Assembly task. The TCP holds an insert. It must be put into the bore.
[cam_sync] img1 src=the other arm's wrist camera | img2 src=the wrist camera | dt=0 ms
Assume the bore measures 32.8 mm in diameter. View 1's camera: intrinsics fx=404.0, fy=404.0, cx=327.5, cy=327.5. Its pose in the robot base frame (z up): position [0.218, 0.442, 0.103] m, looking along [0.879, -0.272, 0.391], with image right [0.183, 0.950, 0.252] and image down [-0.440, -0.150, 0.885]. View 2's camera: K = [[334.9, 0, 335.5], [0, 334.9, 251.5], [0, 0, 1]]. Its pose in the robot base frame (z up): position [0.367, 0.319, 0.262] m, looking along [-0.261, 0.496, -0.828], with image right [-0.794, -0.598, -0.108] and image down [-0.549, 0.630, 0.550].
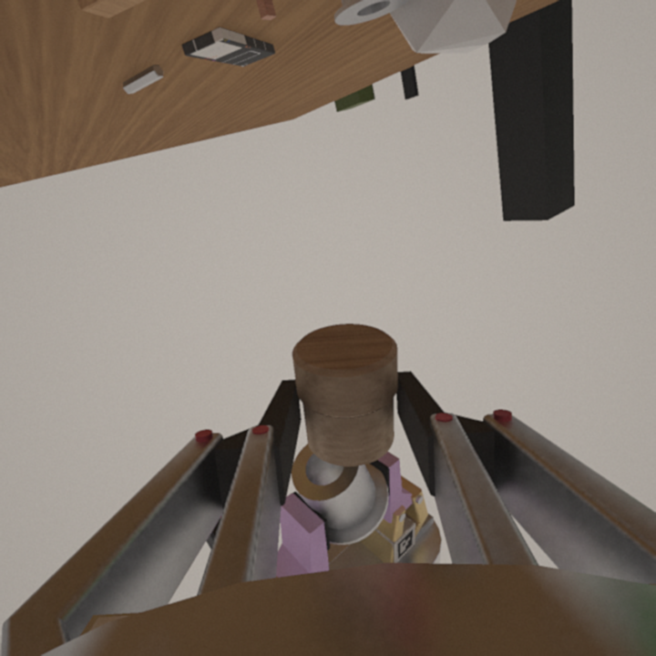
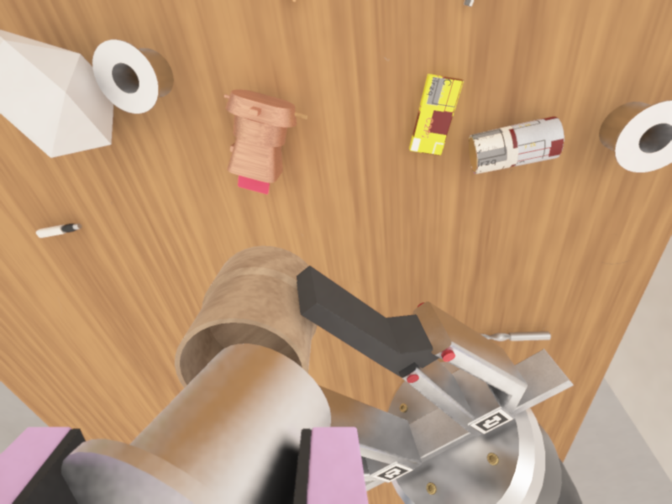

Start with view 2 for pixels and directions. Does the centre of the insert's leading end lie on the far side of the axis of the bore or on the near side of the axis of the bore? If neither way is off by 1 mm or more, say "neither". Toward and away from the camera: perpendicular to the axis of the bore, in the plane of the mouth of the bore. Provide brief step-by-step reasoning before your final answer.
View 2: leading end at [268, 399], bore at [241, 372]
View 1: leading end at [324, 465], bore at [350, 434]
Let g be the gap along the axis, d the offset away from view 2's camera, and s the offset to the right in view 2
s ≈ 7.8 mm
In view 2 it looks 3.9 mm out along the axis: 0.73 g + 0.68 d - 0.04 s = 3.9
In view 1 it looks -11.6 mm across the axis (right is positive): 0.86 d - 0.51 s = -11.6
Solving: g = 14.0 mm, d = -8.9 mm
Final answer: Near side

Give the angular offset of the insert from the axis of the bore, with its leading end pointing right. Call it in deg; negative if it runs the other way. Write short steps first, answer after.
Leading end at [268, 399]
20 mm back along its center line: [208, 488]
If it were straight, that would be at [246, 496]
The difference has a component of 39.0 px left
At about 5.95 px/mm, that's 39.0 / 5.95 = 6.6 mm
Its rear end leans asin(6.6 / 20) = 19° that way, so its leading end points right
Final answer: 19

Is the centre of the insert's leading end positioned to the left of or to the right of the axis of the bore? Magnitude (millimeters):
7.8 mm right
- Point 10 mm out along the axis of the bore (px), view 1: [351, 452]
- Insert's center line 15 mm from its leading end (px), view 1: [335, 483]
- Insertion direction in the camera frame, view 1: [-0.08, -0.90, -0.43]
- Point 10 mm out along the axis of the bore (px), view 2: [231, 403]
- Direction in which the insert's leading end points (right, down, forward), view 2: [0.34, -0.40, 0.85]
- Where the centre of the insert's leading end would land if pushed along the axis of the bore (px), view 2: [277, 354]
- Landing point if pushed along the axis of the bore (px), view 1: [321, 439]
